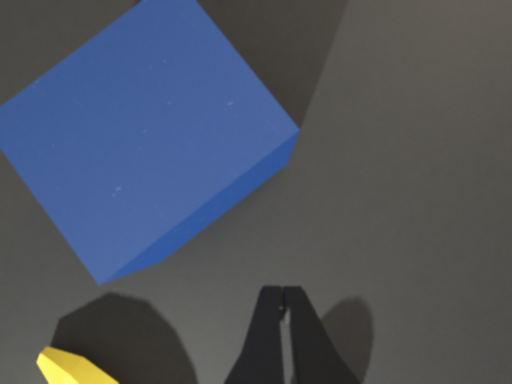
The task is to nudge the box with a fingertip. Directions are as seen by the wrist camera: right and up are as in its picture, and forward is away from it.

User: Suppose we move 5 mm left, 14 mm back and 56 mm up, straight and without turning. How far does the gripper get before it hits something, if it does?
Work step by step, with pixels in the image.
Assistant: Path of the gripper's tip: (282, 293) to (272, 155)
Height above the table: 85 mm to 103 mm
Nothing is in the way.
Answer: All the way

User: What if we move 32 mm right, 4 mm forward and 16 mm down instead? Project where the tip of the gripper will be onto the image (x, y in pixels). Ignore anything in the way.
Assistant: (356, 326)

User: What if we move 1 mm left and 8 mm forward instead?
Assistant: (278, 287)

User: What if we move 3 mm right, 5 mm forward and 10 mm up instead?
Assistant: (288, 265)
